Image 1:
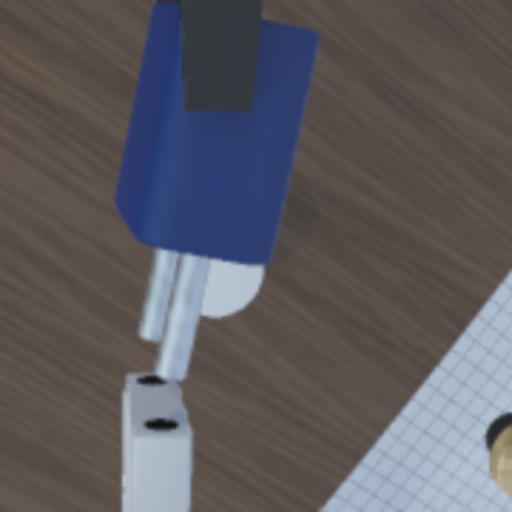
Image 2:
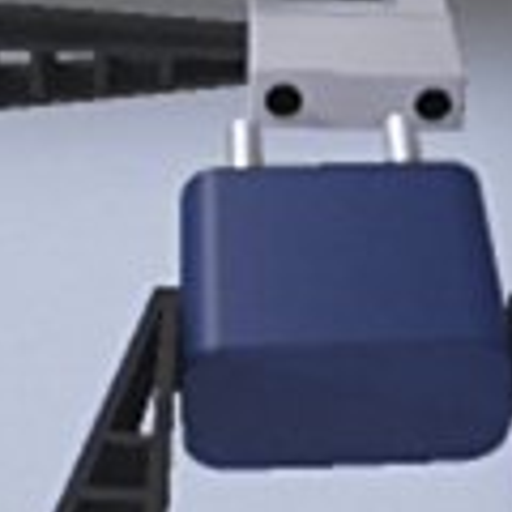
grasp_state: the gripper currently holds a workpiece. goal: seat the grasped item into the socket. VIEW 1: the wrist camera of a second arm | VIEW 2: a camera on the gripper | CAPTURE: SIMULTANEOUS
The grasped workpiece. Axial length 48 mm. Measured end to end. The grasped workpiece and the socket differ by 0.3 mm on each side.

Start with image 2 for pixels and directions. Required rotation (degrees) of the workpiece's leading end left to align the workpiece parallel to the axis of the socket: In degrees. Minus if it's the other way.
0
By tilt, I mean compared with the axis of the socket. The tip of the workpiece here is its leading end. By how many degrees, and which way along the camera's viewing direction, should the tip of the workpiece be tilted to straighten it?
11° away from the camera
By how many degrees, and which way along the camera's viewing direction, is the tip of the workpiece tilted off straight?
11° toward the camera
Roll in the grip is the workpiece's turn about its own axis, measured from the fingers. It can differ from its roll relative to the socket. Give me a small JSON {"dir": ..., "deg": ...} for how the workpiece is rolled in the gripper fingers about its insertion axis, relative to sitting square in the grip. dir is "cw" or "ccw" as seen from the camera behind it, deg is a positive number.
{"dir": "ccw", "deg": 3}
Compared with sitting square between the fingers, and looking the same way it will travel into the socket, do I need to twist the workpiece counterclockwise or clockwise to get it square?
clockwise
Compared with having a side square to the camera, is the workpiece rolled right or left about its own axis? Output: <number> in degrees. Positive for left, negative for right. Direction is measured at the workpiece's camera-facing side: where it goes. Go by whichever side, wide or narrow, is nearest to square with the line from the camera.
-4
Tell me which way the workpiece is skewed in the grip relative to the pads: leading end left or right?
Left
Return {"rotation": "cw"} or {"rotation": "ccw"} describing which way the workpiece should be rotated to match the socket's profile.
{"rotation": "cw"}
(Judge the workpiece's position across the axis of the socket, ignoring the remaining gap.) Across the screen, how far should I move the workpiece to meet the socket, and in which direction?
4.9 mm to the right
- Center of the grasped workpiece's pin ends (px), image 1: [159, 357]
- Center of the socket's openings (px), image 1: [156, 401]
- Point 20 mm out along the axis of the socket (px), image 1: [159, 268]
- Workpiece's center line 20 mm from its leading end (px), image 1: [189, 218]
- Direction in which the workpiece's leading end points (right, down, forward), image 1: [-0.19, 0.95, 0.25]
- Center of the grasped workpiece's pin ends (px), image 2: [322, 129]
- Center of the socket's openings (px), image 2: [358, 102]
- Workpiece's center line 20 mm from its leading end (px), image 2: [331, 234]
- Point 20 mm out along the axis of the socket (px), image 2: [368, 174]
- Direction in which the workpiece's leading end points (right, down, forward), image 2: [-0.03, -0.51, 0.86]
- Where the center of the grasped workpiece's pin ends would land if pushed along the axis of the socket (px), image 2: [319, 100]
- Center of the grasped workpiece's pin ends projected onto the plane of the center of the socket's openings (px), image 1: [158, 413]
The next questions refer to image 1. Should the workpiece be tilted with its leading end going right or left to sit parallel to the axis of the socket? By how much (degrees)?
11 deg right
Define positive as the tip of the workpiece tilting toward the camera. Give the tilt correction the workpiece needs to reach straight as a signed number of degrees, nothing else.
-2
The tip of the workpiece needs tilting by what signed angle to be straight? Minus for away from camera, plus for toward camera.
-2°
